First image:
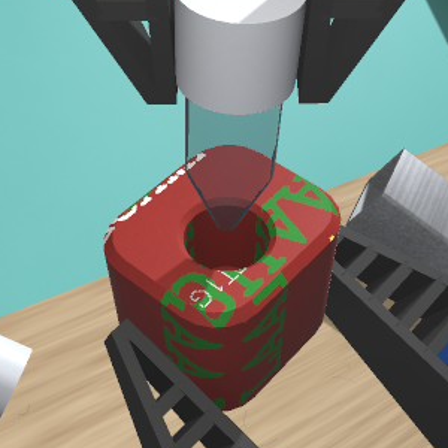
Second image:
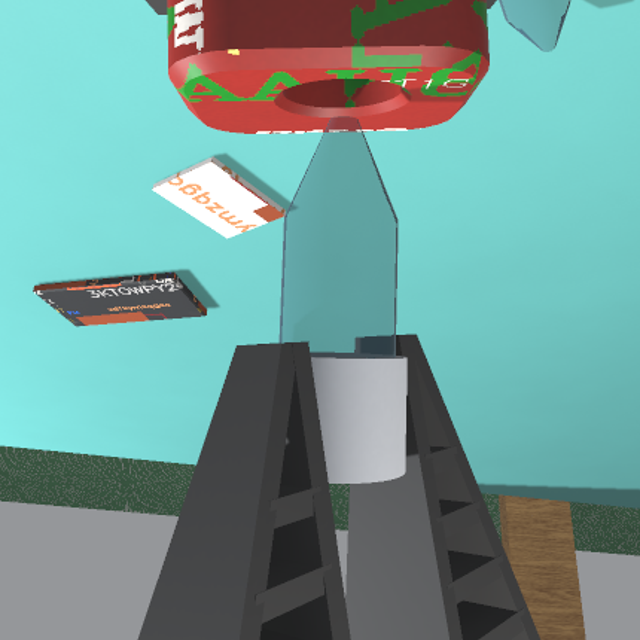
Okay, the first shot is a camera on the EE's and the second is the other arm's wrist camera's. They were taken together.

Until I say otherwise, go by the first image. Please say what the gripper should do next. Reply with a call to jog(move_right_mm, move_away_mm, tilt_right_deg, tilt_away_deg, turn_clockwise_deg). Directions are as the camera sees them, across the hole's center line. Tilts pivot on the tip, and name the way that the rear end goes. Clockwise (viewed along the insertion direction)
jog(0.0, 0.1, -3, -2, 0)
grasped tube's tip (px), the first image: [226, 223]
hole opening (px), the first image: [226, 233]
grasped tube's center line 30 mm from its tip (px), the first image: [236, 60]
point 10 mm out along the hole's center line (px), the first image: [226, 189]
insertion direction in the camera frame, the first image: [0.00, 0.57, 0.82]
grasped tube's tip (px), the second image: [344, 119]
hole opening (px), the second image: [343, 99]
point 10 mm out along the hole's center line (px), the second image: [345, 182]
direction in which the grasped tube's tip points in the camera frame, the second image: [0.03, -0.99, 0.12]
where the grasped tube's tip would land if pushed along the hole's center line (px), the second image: [343, 99]
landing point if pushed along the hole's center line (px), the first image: [226, 233]
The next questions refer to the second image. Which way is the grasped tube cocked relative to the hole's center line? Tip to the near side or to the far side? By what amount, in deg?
far side, 1°
